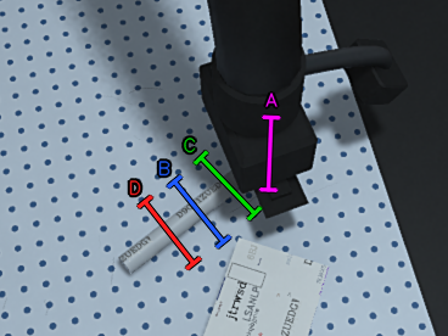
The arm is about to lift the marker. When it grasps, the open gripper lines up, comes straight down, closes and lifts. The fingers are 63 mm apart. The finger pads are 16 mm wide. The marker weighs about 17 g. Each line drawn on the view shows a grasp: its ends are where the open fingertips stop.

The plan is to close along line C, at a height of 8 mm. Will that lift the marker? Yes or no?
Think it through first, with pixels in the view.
Open fingertips: (200, 157) and (254, 213)
Way in: clear.
The fingers overlap it by 8 mm from their tips.
Width at the pads: 15 mm
Once gripped, the pads press on it about 5° from head-on.
Weight: about 17 g
Center of mass: (198, 208), 30 mm horizontally from the middle of where it's gripped
The pads can hold that.
Answer: Yes
